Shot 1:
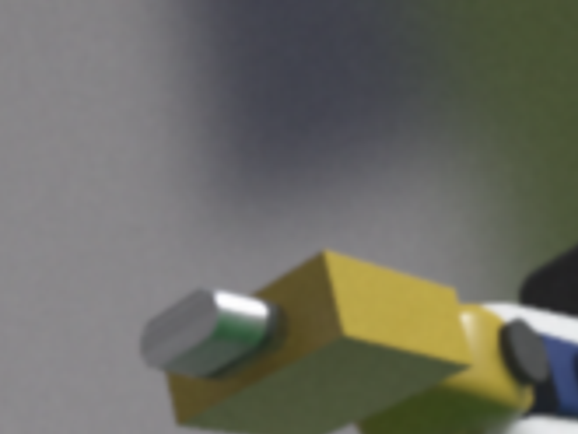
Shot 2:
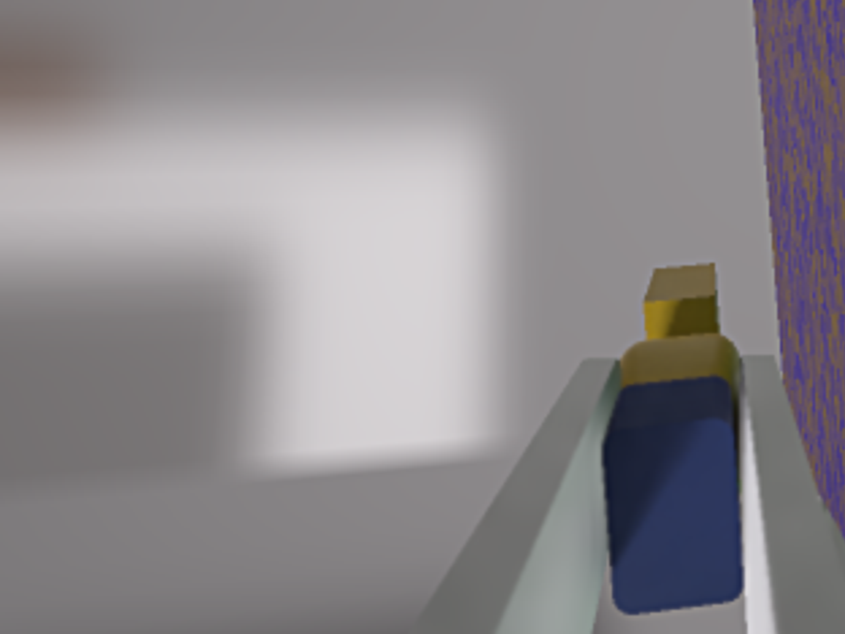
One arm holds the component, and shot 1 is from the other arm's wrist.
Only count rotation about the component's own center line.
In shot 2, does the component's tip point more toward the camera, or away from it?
Away
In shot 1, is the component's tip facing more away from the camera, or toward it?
Toward
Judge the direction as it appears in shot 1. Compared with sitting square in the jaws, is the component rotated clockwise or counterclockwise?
Clockwise
